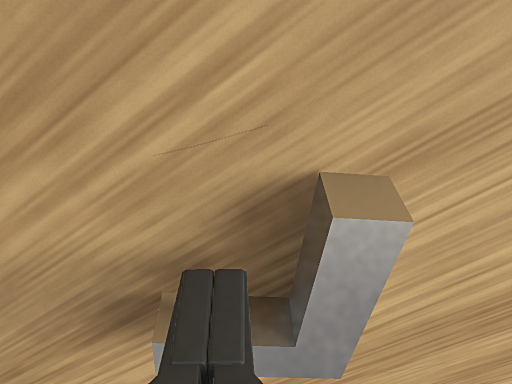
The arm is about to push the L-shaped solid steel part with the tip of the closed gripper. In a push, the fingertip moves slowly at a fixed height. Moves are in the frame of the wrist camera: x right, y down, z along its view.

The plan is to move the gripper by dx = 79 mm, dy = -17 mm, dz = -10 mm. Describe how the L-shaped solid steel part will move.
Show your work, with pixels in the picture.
The push goes from (215, 284) to (443, 242).
In the picture, it goes mostly right.
The center of mass is at (288, 307).
The push's line passes above the center of mass.
Pushing right, above the center of mass, turns it clockwise.
Answer: It slides, and turns clockwise by about 40° (seen from above).

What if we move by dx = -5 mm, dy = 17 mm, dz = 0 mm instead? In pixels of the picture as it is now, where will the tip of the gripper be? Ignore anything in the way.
(202, 331)

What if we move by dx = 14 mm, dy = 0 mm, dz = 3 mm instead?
(253, 282)

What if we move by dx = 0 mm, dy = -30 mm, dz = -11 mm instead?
(211, 202)
